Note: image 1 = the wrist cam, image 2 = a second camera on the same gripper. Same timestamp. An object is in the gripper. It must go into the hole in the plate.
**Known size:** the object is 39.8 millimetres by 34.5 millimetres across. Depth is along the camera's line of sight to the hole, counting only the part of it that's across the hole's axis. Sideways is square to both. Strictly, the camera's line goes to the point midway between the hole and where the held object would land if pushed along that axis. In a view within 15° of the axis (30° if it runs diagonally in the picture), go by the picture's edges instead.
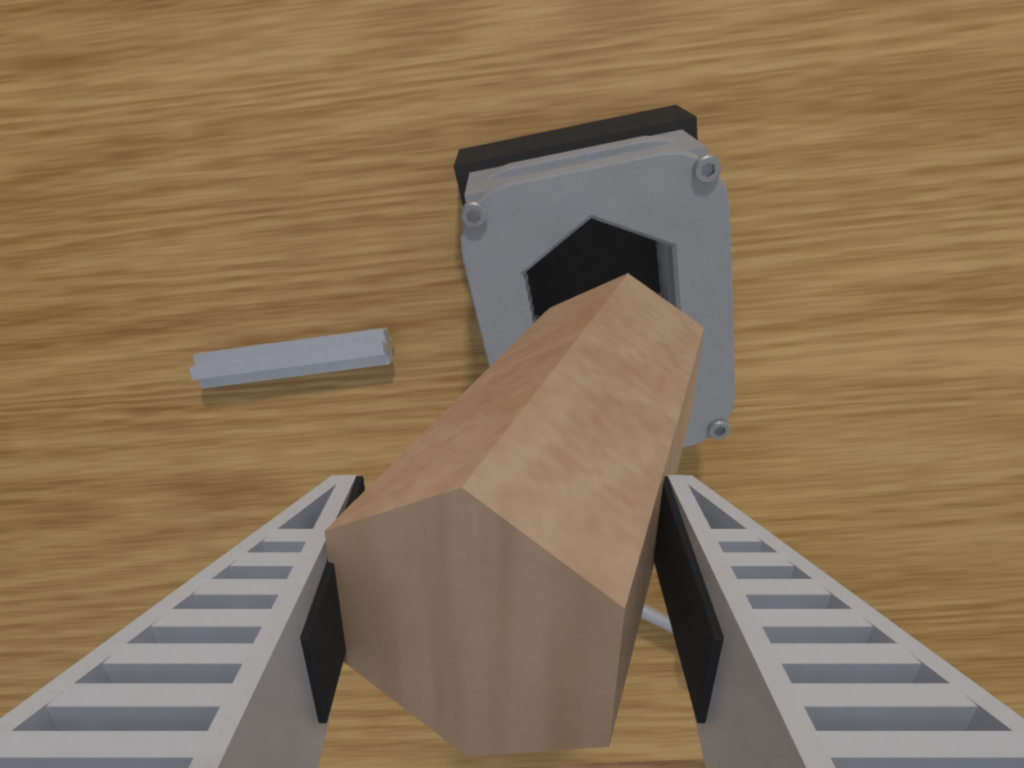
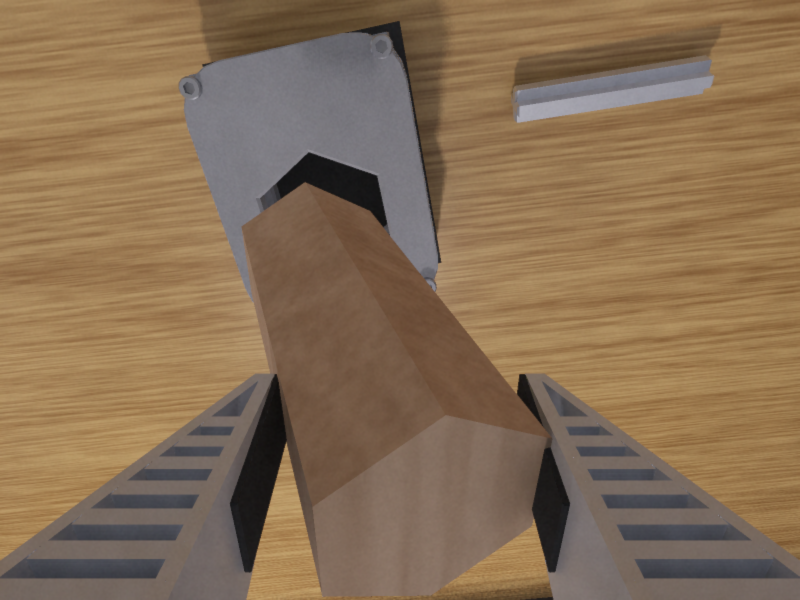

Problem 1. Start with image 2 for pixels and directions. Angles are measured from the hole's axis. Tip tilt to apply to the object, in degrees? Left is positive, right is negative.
-21°

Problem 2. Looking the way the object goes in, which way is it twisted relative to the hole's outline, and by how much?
Clockwise, 11°

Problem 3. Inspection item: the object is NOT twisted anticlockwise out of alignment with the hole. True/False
True

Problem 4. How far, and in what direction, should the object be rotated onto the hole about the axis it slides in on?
11 degrees counterclockwise

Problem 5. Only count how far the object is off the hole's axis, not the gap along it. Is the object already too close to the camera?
Yes

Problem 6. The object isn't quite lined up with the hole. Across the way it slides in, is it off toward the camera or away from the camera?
toward

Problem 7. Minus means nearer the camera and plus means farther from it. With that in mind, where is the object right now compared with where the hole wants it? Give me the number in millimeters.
-1 mm

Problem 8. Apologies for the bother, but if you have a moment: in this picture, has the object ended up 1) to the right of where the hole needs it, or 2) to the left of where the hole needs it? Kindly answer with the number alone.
2

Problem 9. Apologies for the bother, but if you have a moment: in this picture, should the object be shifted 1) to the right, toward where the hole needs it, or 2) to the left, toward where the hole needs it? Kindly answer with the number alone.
1
